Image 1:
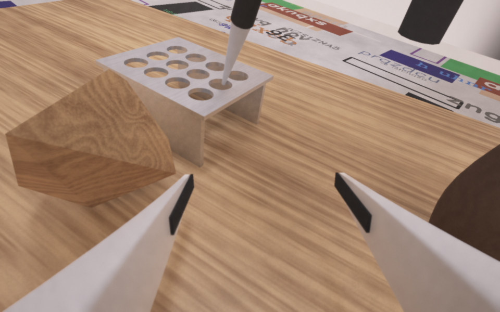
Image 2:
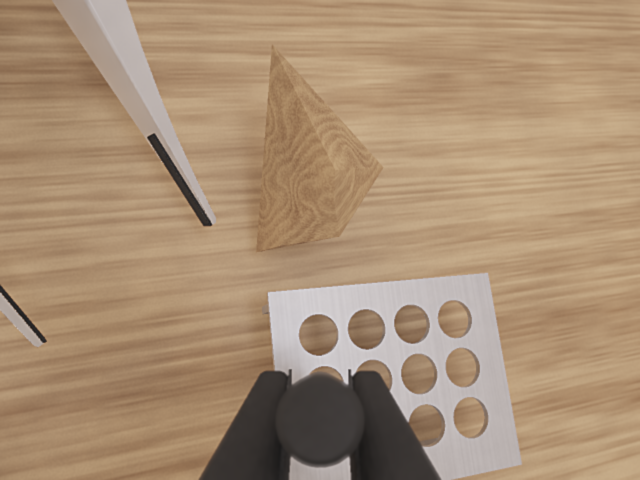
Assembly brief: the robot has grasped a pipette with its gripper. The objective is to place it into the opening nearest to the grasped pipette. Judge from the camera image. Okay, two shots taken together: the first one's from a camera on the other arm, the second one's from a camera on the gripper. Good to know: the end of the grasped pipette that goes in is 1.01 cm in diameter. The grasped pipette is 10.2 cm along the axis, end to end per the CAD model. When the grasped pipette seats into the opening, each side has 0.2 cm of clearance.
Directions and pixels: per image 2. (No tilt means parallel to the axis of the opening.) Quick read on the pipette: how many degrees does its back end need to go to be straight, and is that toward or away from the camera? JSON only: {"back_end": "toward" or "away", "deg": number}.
{"back_end": "away", "deg": 15}
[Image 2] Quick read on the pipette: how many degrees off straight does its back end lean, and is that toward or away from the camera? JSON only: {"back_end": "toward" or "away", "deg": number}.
{"back_end": "toward", "deg": 15}
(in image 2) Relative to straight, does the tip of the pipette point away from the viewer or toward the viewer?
away
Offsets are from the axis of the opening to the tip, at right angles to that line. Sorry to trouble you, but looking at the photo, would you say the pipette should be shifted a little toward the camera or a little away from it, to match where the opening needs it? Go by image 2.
away
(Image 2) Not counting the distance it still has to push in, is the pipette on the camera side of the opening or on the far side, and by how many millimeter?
On the camera side, 2 mm.
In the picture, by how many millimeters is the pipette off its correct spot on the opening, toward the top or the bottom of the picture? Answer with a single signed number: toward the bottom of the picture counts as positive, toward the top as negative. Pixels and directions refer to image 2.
+1 mm
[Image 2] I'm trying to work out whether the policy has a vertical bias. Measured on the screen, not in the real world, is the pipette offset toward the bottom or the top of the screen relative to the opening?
Bottom
